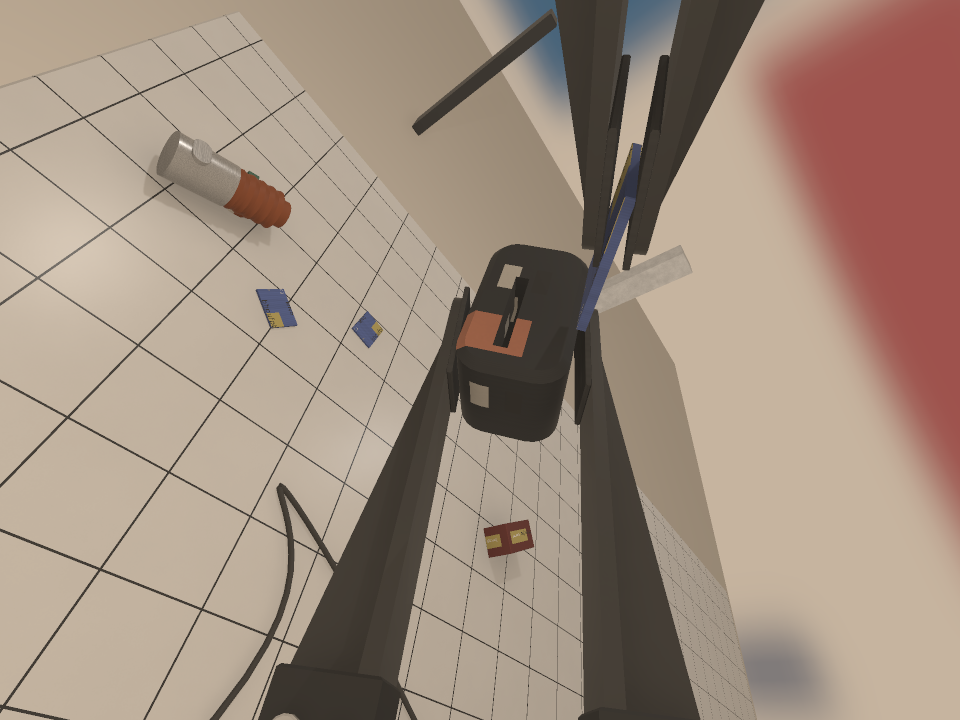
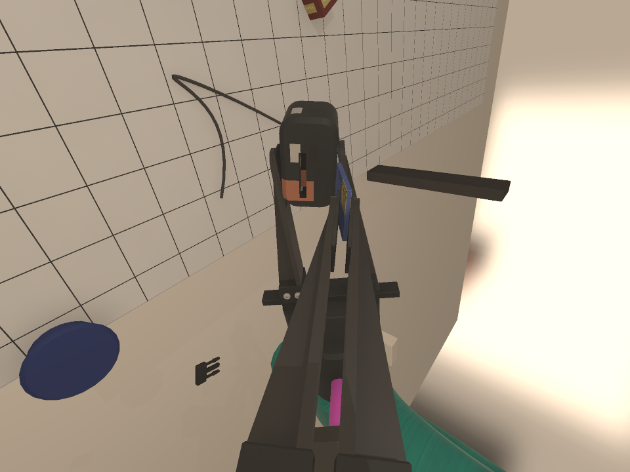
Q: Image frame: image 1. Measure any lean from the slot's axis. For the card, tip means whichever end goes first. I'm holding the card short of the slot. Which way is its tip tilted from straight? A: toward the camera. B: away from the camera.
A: A
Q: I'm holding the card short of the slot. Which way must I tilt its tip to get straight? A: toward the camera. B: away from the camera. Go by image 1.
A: B
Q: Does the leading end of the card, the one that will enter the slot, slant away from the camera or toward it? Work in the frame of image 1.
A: toward
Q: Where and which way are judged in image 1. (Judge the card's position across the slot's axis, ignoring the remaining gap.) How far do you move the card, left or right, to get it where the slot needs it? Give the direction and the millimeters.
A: 18 mm left
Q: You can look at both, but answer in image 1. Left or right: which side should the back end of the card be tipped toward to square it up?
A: Left
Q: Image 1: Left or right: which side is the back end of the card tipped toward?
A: Right
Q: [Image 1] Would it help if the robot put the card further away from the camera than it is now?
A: Yes
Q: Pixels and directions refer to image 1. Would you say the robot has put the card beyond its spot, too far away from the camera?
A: No
